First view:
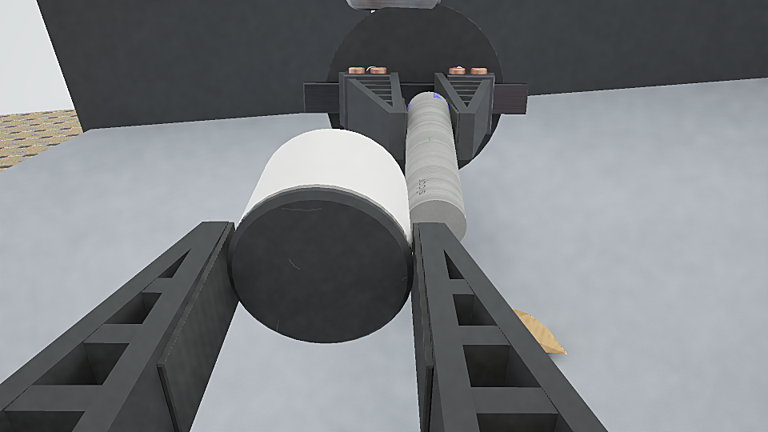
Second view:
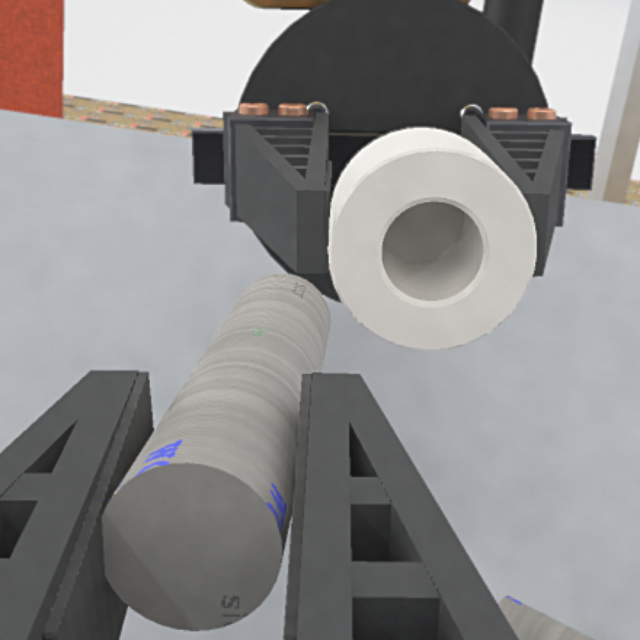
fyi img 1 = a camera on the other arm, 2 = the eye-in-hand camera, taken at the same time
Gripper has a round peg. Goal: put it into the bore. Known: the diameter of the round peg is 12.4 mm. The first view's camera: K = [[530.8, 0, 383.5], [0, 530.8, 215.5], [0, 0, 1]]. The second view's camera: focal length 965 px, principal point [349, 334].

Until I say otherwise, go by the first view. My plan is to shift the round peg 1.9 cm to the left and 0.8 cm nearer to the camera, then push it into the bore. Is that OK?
No. Swing the round peg's back end 3° to the left and 3° further from the camera, pivoting on its tip. Then make that move, and push it straight in.
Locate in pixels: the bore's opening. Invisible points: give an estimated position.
[334, 197]
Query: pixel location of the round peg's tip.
[435, 227]
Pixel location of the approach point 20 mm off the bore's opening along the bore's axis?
[342, 154]
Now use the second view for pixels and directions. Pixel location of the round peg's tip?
[282, 321]
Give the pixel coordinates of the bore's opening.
[433, 253]
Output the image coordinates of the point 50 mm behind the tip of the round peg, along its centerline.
[216, 483]
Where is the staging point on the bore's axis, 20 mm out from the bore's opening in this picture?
[450, 296]
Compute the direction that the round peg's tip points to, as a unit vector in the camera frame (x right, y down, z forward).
[0.03, -0.26, 0.96]
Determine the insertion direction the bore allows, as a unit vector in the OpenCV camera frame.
[-0.01, -0.32, 0.95]
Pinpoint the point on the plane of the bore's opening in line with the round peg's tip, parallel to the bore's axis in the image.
[283, 312]
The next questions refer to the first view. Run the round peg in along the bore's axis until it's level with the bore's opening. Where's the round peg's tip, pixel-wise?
[436, 236]
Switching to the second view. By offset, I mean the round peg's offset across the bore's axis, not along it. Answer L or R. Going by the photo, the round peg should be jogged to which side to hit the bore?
R
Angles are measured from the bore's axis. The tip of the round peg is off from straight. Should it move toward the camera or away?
toward
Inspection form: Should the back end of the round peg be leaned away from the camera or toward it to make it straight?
The back end should be leaned 3° away from the camera.
